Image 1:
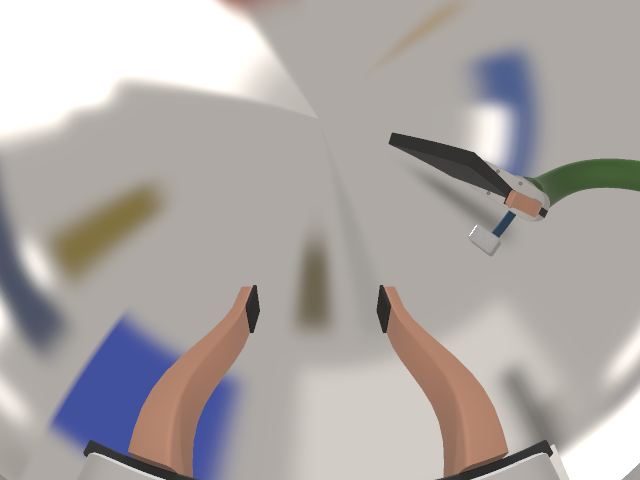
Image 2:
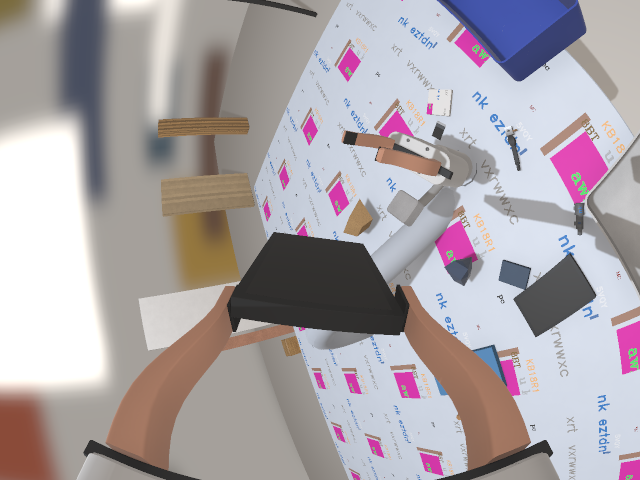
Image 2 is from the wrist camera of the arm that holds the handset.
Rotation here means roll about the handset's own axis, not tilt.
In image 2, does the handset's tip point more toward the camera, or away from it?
Away

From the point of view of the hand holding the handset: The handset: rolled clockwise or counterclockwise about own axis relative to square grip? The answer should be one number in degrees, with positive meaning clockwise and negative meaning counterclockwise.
8

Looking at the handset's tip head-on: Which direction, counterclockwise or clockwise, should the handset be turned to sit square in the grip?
Clockwise

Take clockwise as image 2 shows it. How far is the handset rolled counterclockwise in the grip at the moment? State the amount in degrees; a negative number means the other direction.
-8
